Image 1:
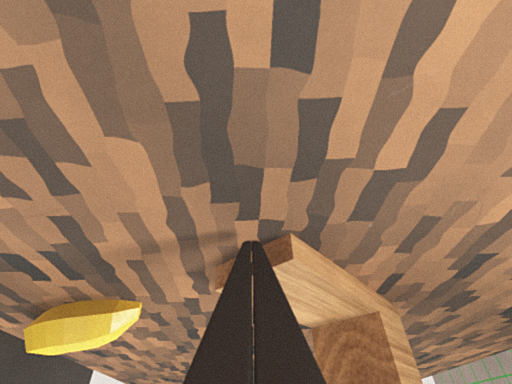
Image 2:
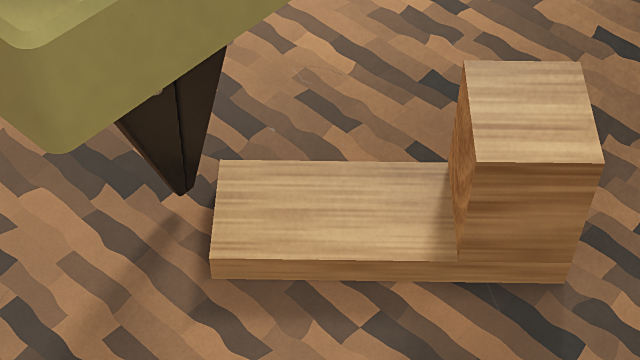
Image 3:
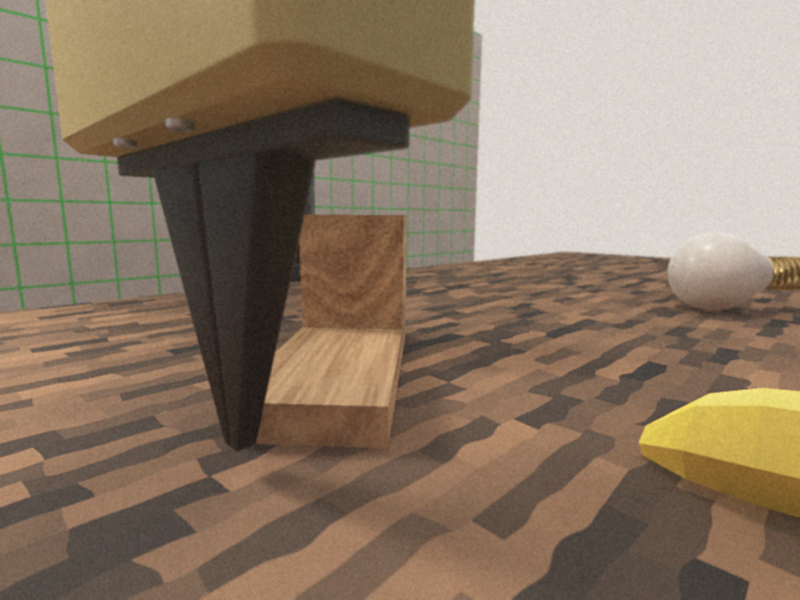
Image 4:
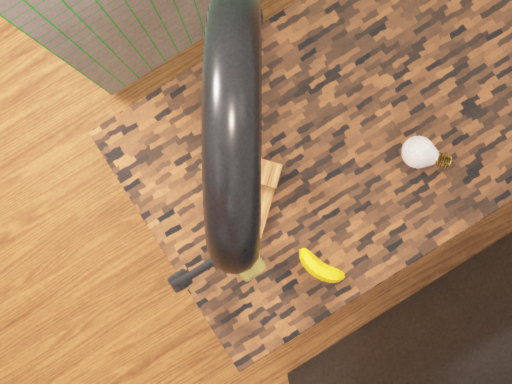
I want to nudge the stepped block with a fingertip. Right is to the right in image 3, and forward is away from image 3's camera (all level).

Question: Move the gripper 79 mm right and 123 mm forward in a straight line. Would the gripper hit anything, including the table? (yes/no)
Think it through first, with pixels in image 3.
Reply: Path of the gripper's tip: (240, 445) to (465, 334)
Height above the table: 7 mm to 7 mm
After 10 mm, a finger hits the stepped block at (268, 403).
Answer: yes
